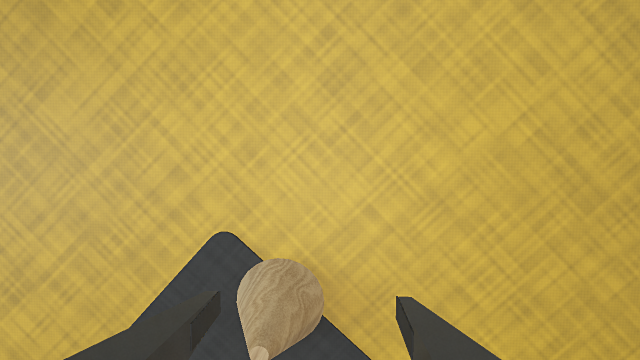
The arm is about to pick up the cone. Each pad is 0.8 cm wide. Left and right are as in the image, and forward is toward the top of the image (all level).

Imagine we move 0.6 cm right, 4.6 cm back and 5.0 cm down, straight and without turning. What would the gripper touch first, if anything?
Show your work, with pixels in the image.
Path of the gripper's tip: (307, 304) to (326, 347)
Height above the table: 7.6 cm to 2.6 cm
After 3.8 cm, a finger hits the cone at (249, 338).
Answer: The cone
